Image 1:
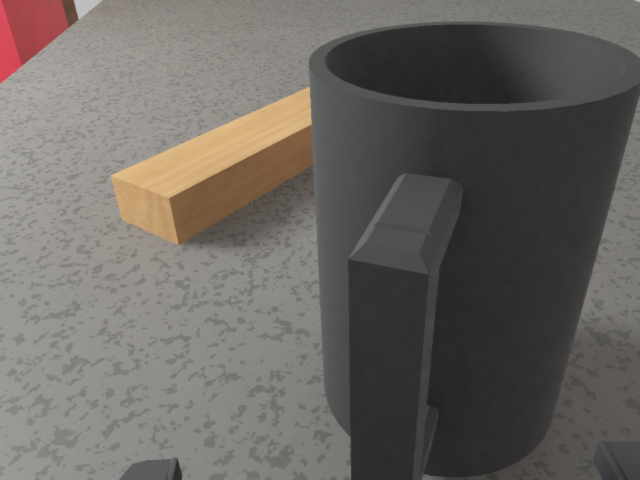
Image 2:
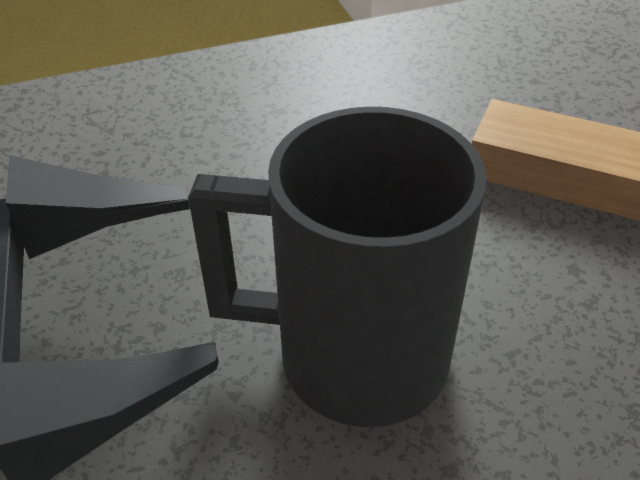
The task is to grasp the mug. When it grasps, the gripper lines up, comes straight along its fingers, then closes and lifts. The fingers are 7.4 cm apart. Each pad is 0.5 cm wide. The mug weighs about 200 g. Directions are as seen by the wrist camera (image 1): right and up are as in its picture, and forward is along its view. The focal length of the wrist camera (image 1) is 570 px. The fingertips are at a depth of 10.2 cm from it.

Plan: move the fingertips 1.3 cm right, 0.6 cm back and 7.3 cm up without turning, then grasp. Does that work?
No

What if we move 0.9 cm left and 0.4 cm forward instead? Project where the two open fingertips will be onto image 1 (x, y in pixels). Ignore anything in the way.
(137, 458) and (538, 442)

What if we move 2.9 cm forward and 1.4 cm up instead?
(211, 352) and (533, 339)

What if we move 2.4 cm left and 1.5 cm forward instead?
(81, 437) and (443, 423)
